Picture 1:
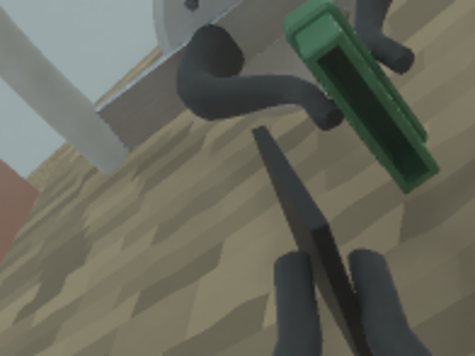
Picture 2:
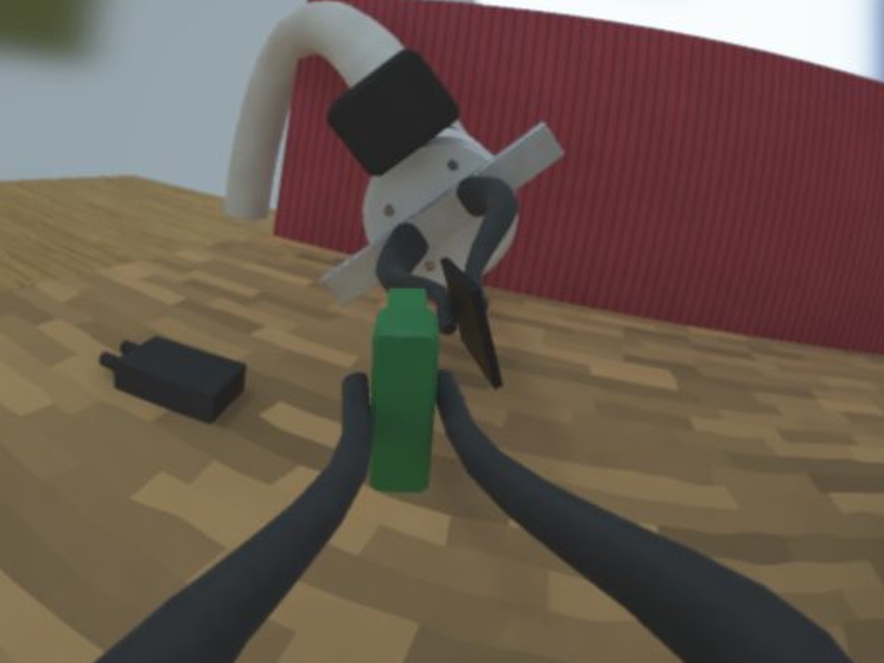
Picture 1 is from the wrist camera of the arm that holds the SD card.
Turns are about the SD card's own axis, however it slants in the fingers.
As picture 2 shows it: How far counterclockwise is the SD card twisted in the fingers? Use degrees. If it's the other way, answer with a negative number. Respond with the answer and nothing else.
-20
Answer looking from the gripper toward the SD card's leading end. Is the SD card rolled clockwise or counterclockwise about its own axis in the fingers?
counterclockwise
